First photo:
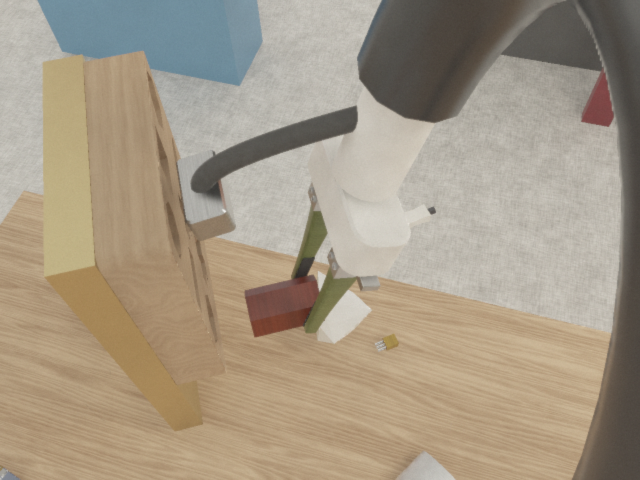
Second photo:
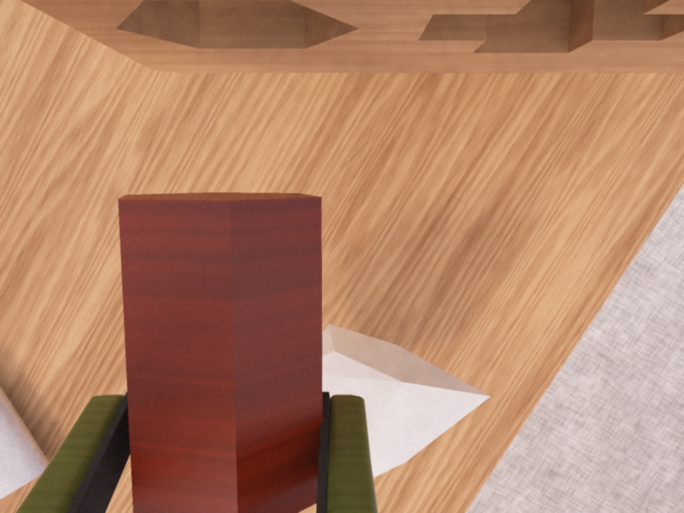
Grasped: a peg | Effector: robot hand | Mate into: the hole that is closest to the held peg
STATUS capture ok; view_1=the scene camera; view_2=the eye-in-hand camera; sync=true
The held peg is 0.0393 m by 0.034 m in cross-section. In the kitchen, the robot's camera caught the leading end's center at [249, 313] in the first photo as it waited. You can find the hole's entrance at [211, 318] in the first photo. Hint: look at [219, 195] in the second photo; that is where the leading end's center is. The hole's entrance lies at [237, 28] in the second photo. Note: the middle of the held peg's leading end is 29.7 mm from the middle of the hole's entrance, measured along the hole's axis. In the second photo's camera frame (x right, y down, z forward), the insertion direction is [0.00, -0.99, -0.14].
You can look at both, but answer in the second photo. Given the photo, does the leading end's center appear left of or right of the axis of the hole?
left
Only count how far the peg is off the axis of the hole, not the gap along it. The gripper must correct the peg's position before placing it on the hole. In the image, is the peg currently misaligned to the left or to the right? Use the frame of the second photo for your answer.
To the left
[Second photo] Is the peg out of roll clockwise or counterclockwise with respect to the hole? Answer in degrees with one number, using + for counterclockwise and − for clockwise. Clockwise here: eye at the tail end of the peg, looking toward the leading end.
+14
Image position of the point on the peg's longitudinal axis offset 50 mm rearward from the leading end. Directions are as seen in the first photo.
[310, 299]
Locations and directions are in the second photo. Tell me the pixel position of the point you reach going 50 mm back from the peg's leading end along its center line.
[225, 452]
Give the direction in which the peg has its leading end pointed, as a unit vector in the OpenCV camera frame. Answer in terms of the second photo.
[0.00, -0.99, -0.14]
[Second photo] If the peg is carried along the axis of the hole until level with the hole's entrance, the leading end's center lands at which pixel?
[214, 28]
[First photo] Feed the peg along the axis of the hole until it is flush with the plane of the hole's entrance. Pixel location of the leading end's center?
[212, 322]
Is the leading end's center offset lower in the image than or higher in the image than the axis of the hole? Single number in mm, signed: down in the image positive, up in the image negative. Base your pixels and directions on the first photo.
+3.5
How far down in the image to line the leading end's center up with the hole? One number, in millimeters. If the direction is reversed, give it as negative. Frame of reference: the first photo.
-3.5
